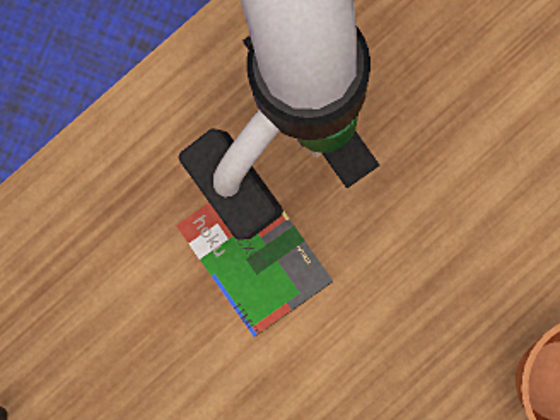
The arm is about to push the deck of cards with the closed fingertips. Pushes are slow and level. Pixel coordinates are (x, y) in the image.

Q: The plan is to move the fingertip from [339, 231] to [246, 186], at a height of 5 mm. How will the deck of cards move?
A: It slides, and turns counterclockwise by about 15° (seen from above).

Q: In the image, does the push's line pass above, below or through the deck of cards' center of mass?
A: Above it
